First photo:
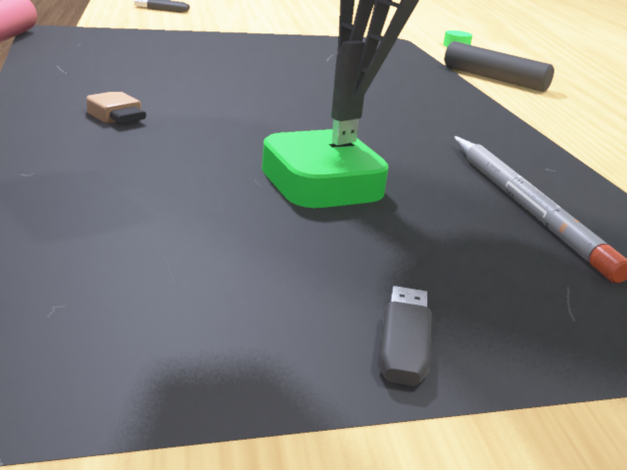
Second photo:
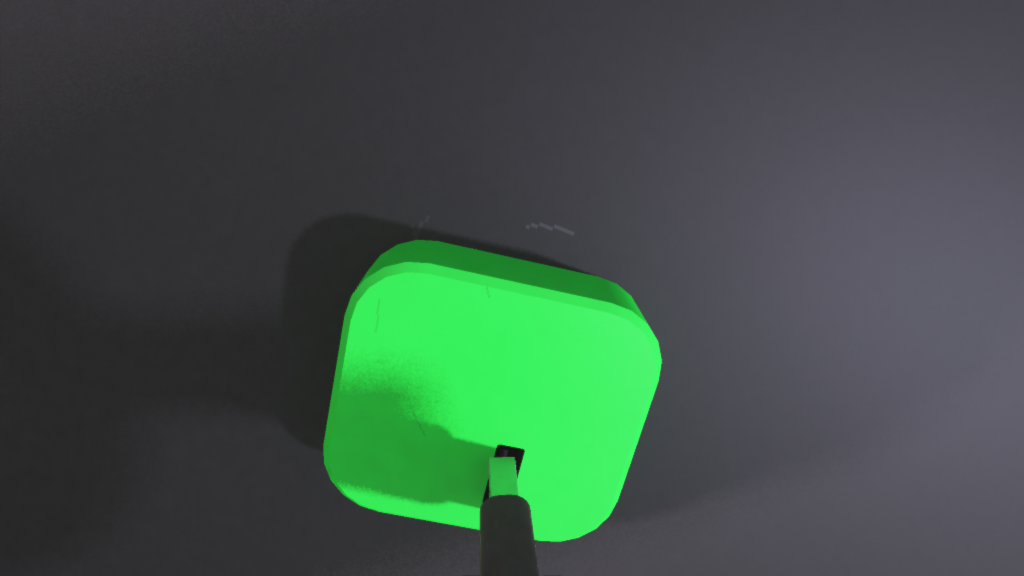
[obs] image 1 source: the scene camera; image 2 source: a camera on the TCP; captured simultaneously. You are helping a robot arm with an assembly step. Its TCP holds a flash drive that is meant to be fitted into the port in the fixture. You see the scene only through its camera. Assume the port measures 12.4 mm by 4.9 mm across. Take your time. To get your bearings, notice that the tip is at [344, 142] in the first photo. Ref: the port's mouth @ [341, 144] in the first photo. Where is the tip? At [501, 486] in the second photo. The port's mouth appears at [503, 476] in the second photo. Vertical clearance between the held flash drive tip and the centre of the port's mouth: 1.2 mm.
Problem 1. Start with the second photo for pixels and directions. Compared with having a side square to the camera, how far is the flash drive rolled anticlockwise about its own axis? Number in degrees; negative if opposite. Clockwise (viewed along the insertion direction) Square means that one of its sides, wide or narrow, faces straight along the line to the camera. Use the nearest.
-3

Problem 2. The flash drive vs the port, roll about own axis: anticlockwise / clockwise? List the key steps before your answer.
Across its tip, its midline runs from [488, 486] to [514, 485]
Matched to the port, that would run from [489, 484] to [514, 488]
So it's rolled about 13° anticlockwise
Final answer: Anticlockwise

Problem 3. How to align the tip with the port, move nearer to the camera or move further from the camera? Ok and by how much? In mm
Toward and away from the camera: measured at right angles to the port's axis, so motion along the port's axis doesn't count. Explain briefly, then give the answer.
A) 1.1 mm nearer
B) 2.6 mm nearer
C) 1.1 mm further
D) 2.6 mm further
The second photo: tip at [501, 486], port at [503, 476]
The first photo: tip at [344, 142], port at [341, 144]
Let g be the gap along the axis, d the offset away from the second photo's camera, and s the offset to the right in the second photo
s ≈ -0.3 mm
In the second photo it looks 1.6 mm out along the axis: 0.58 g + 0.82 d = 1.6
In the first photo it looks 1.3 mm out along the axis: 0.94 g + 0.23 d + 0.26 s = 1.3
Solving: g = 1.2 mm, d = 1.1 mm
Final answer: A

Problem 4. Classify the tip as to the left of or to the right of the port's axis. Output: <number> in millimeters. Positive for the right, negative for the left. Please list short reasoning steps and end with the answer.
Tip at [501, 486], port at [503, 476]
Gap along the axis ≈ 1.2 mm
Pushed straight in, it lands at [501, 481]
Its miss has a component of 1.5 px to the left
Scale that way ≈ 5.75 px/mm
Offset = 1.5 / 5.75 = 0.3 mm
Final answer: -0.3

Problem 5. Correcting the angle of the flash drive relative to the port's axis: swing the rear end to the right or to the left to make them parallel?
Left

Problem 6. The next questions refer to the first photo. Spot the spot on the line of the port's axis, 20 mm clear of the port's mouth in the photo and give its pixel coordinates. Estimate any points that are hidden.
[346, 104]

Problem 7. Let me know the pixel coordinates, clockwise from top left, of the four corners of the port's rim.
[327, 143], [351, 142], [355, 145], [332, 147]

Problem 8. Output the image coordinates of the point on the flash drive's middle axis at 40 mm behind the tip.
[352, 57]

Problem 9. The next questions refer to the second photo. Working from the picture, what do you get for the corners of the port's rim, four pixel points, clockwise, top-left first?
[497, 443], [525, 449], [509, 508], [481, 503]

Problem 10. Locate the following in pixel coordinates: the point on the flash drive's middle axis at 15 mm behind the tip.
[506, 548]

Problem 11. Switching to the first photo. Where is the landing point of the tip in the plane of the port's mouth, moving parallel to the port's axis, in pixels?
[343, 144]

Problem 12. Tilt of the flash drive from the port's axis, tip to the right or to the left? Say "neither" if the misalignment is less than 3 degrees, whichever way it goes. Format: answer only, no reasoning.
neither

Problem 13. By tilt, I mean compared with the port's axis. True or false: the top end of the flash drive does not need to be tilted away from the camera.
True
